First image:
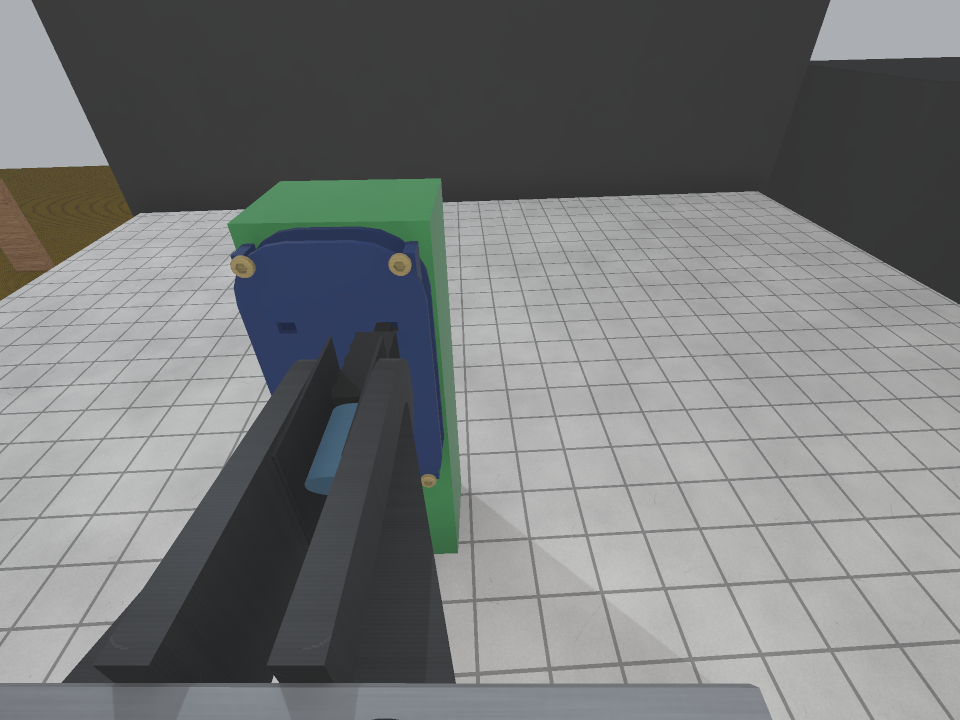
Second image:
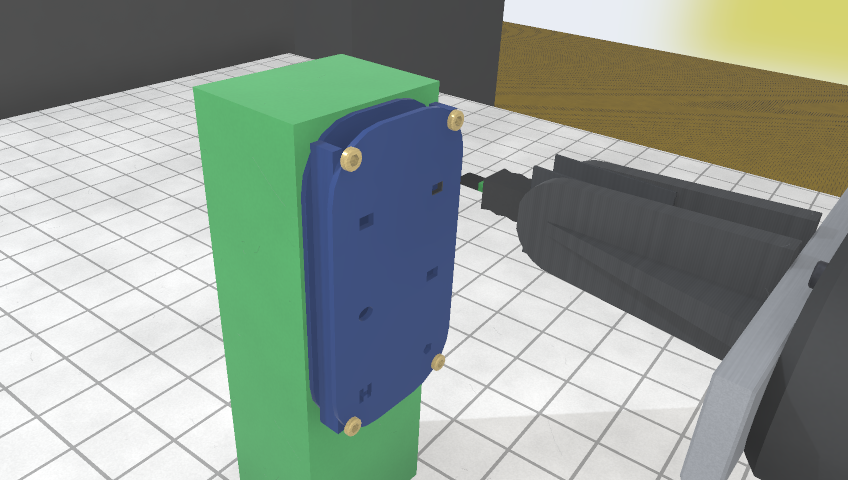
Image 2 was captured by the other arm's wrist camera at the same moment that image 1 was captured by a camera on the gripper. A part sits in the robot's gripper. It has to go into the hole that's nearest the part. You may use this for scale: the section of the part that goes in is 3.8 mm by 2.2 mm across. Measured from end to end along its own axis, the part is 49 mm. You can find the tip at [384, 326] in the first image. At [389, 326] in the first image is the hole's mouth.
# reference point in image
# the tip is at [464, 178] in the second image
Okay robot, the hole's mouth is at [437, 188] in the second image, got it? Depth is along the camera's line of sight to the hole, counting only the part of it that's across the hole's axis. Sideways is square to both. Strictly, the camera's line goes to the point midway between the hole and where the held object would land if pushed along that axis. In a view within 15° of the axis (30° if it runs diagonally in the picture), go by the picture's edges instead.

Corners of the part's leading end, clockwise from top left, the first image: [376, 322], [392, 322], [393, 329], [377, 329]
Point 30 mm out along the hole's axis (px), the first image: [366, 401]
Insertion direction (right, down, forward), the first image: [0.01, -0.60, 0.80]
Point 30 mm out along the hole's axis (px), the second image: [531, 224]
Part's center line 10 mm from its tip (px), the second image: [495, 189]
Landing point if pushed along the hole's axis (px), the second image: [440, 169]
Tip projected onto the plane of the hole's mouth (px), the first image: [390, 309]
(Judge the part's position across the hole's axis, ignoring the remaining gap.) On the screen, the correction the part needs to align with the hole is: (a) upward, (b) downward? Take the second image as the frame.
(b) downward
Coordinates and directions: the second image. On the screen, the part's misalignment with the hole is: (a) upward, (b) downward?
(a) upward
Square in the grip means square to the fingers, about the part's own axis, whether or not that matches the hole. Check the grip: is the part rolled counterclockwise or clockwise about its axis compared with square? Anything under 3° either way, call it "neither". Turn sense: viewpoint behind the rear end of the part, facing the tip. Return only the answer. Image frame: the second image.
neither
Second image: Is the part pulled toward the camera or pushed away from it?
pulled
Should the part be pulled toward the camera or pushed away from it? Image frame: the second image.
pushed
